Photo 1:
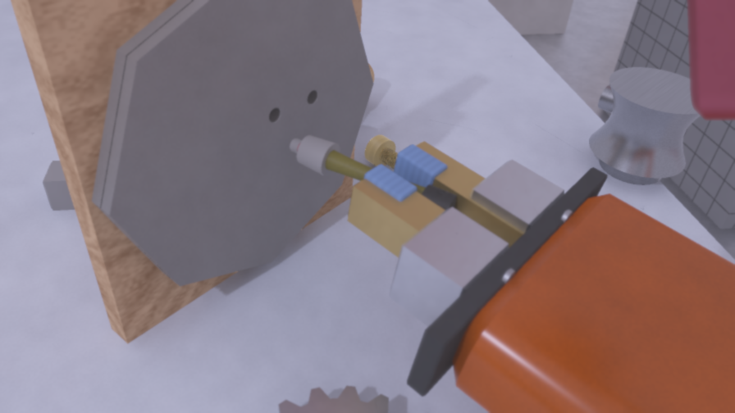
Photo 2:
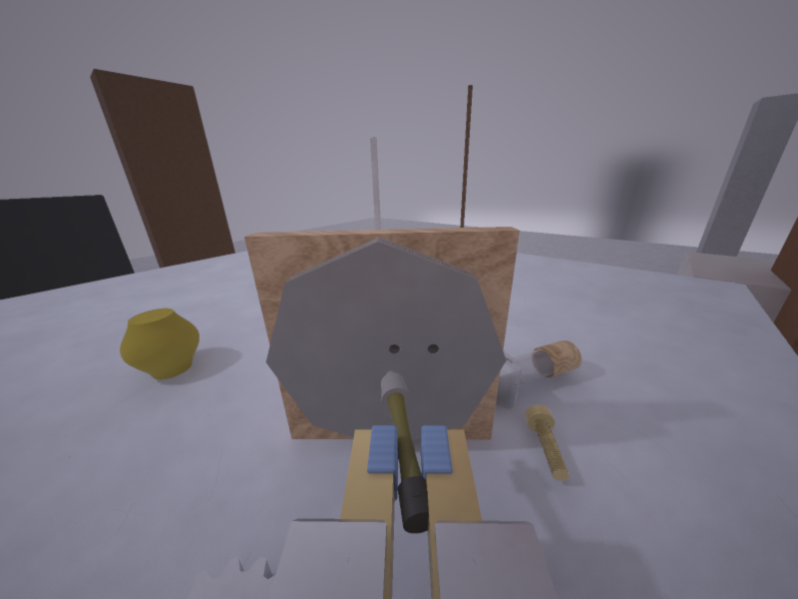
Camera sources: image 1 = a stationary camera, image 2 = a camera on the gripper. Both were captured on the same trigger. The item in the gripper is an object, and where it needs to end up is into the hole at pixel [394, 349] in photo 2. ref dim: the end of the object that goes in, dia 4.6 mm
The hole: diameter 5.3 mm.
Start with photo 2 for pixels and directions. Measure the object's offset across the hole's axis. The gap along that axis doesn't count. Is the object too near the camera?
No

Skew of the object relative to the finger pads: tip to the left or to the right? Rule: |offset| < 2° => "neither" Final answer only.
Left

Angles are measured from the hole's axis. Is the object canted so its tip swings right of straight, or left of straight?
Left

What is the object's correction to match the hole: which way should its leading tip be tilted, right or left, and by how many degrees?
Right, 10 degrees

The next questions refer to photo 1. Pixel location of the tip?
[293, 144]

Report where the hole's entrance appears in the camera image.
[275, 115]

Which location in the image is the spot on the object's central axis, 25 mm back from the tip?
[356, 170]

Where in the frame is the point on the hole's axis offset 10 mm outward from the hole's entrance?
[295, 126]

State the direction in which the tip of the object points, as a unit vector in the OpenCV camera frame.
[-0.86, -0.37, 0.34]

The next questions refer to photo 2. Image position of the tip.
[391, 374]

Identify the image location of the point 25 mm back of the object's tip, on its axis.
[399, 418]

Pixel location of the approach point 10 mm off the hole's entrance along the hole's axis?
[393, 362]

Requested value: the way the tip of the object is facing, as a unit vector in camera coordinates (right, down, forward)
[-0.15, -0.40, 0.90]

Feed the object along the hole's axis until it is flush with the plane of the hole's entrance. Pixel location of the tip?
[392, 360]

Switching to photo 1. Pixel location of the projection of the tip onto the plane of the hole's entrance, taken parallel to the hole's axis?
[272, 133]
